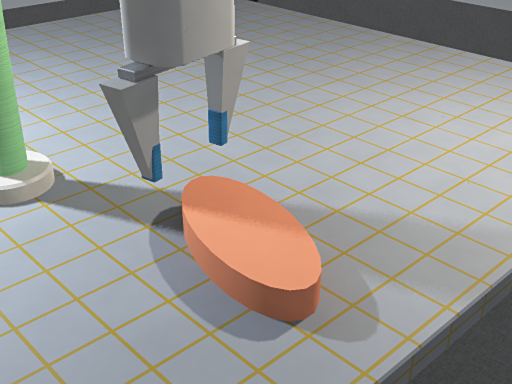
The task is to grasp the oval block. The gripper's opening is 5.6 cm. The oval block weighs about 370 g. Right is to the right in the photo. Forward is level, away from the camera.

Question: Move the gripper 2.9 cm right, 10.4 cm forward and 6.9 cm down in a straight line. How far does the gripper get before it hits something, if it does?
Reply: All the way
